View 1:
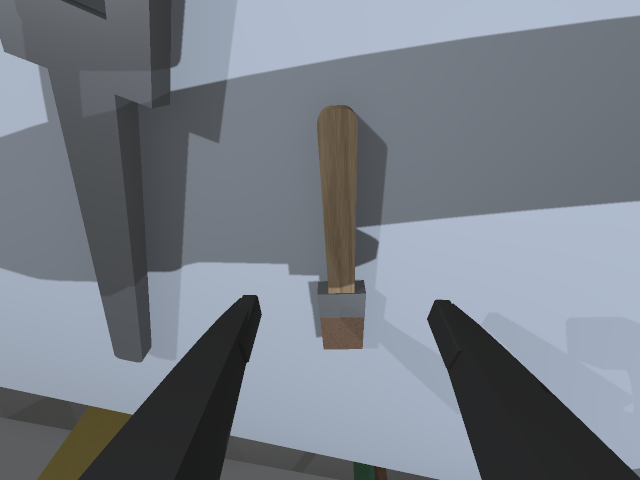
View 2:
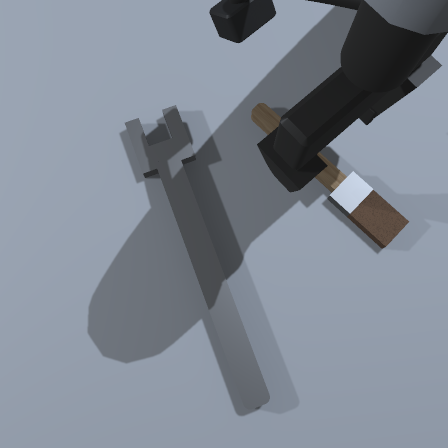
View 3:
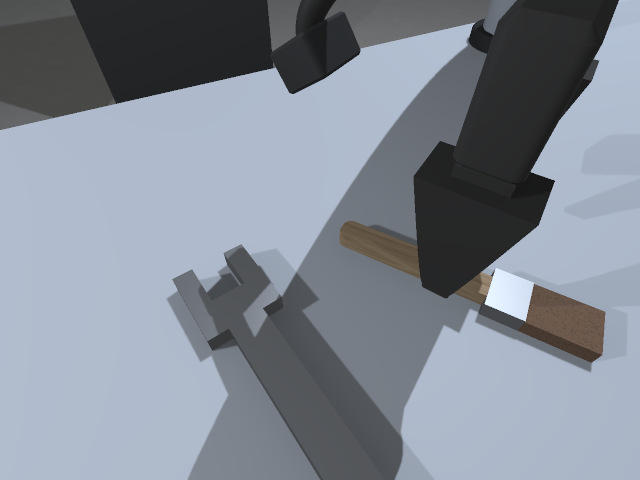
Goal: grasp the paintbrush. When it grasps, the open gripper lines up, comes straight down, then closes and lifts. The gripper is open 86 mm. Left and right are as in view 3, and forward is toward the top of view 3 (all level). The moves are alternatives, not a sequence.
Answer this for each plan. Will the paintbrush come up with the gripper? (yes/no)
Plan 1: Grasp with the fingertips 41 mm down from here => yes
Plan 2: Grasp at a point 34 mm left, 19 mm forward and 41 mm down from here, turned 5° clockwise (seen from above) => yes
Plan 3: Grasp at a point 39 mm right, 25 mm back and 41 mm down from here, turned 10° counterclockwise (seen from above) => yes
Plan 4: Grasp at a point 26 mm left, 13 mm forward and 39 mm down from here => yes
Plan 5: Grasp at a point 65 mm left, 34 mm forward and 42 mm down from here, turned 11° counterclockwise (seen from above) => yes
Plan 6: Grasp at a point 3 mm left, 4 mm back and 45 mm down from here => yes
